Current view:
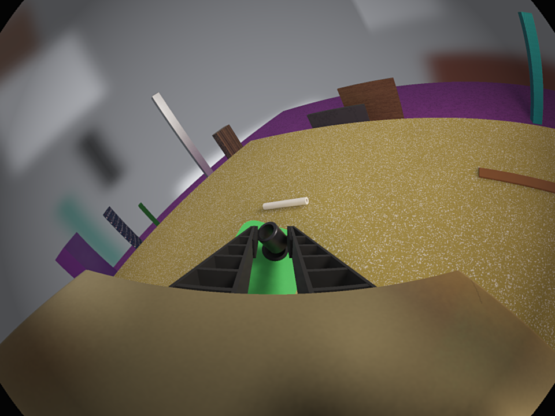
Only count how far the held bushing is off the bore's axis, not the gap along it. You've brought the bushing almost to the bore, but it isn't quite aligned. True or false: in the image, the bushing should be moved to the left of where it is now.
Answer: True
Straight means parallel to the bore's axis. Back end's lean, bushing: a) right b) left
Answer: b
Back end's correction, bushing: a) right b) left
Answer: a
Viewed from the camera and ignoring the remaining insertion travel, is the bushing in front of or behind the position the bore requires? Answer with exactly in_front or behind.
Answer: in_front
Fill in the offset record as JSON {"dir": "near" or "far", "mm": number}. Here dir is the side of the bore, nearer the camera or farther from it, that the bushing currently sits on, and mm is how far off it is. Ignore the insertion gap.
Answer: {"dir": "near", "mm": 3}
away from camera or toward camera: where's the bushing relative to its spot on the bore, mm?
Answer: toward camera, 3 mm
